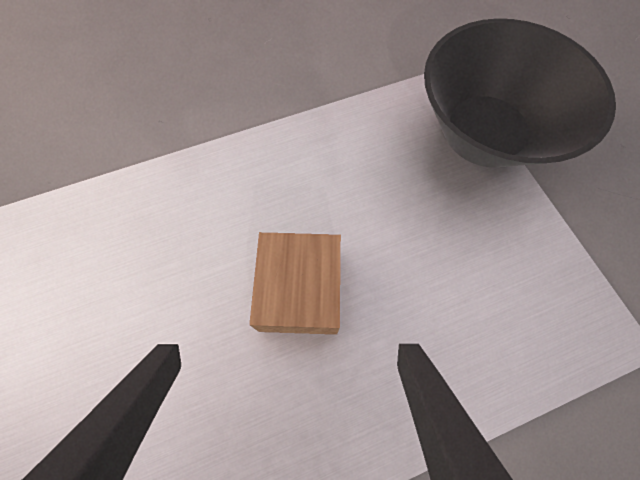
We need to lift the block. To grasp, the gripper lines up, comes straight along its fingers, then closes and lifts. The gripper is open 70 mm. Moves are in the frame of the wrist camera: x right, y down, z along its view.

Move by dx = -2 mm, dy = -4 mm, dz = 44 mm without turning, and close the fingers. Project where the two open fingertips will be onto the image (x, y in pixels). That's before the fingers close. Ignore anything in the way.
[216, 314] and [372, 314]

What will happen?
The fingers miss it, and close on air.

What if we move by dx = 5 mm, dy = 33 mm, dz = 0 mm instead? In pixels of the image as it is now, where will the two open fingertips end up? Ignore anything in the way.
[197, 457] and [414, 456]

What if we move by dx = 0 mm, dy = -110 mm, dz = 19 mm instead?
[200, 45] and [386, 45]

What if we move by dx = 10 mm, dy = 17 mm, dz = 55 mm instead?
[247, 352] and [394, 351]

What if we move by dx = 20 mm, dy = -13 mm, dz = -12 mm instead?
[231, 325] and [476, 324]

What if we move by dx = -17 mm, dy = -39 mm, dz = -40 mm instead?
[17, 230] and [357, 229]

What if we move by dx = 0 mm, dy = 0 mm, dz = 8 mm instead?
[189, 347] and [392, 346]

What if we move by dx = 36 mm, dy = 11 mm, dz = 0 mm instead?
[292, 388] and [509, 387]
